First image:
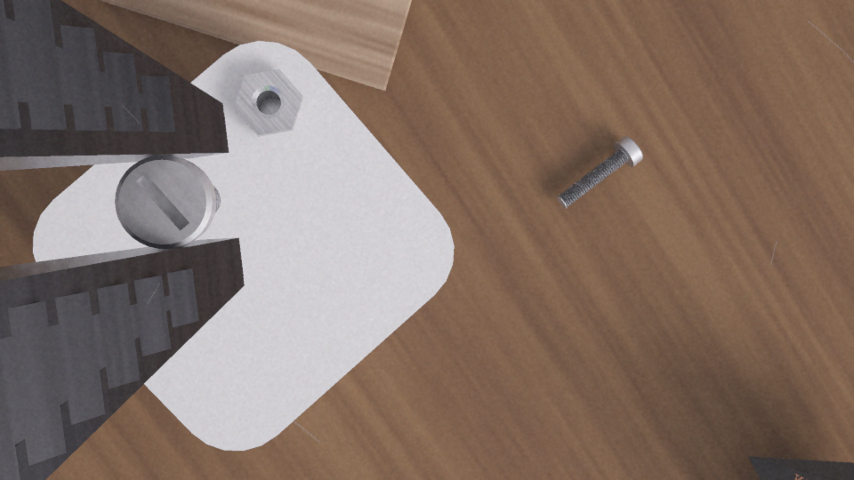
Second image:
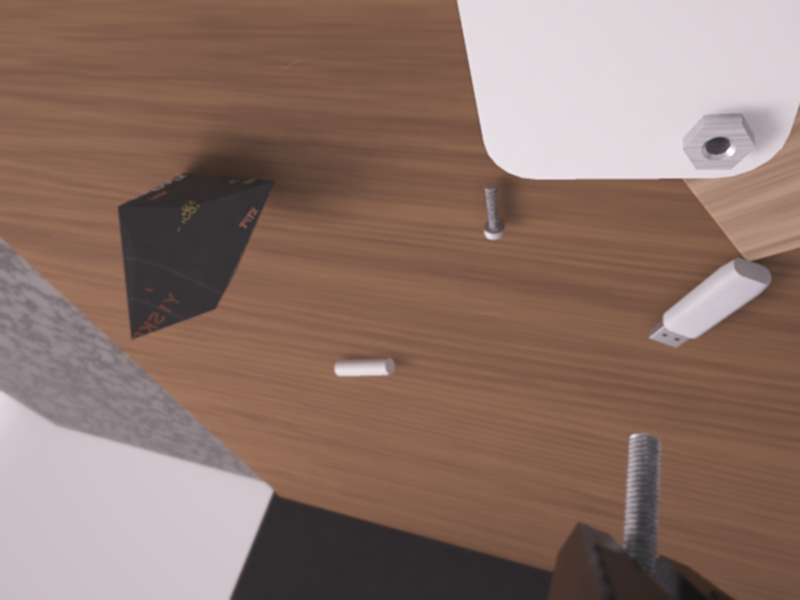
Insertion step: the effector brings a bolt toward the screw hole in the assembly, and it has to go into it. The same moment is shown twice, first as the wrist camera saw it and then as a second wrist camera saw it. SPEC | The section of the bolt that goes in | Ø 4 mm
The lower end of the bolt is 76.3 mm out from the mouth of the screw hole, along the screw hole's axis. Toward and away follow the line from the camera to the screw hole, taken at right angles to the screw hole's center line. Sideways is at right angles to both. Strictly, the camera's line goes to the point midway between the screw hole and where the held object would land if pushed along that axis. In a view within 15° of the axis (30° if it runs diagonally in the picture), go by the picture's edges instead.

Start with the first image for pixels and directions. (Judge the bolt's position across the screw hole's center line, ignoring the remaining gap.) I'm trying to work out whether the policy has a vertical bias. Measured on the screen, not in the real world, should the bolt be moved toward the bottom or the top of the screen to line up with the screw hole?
Top

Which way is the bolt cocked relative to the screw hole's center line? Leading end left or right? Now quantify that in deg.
0 deg

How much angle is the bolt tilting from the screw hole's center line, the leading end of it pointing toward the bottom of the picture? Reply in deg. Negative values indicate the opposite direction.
1
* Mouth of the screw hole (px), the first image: (268, 102)
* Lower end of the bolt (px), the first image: (202, 200)
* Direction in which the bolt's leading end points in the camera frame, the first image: [-0.14, -0.06, 0.99]
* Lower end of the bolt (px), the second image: (645, 439)
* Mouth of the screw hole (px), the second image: (718, 148)
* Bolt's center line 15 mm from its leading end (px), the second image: (639, 554)
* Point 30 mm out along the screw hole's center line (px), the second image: (720, 253)
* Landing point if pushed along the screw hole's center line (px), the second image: (664, 94)
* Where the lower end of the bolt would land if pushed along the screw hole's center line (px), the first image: (253, 194)

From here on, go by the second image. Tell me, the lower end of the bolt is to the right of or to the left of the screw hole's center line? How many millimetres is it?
Left, 10 mm

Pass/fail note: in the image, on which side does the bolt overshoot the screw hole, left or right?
Left
